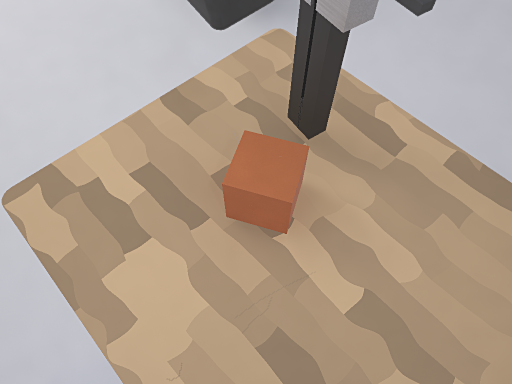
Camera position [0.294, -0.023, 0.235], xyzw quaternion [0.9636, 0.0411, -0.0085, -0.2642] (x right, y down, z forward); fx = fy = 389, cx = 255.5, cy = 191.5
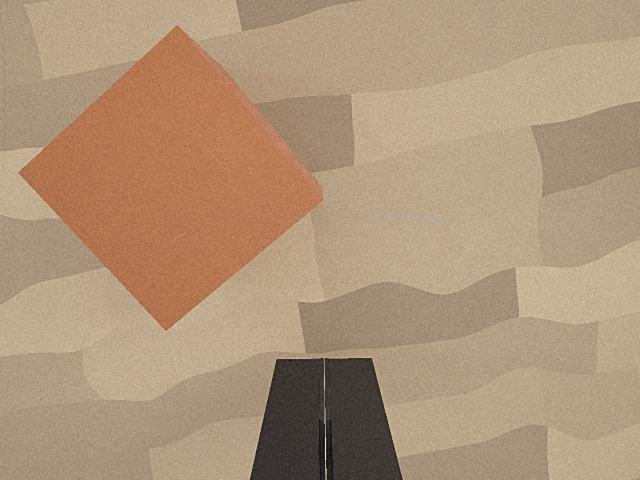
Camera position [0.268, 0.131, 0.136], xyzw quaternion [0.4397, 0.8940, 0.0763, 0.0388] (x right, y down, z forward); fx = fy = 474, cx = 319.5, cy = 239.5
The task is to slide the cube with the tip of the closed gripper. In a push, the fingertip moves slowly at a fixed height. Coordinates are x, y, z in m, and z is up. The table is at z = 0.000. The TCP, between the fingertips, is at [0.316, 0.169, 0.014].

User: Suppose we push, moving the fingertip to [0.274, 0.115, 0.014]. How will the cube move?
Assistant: It slides, and turns counterclockwise by about 30° (seen from above).
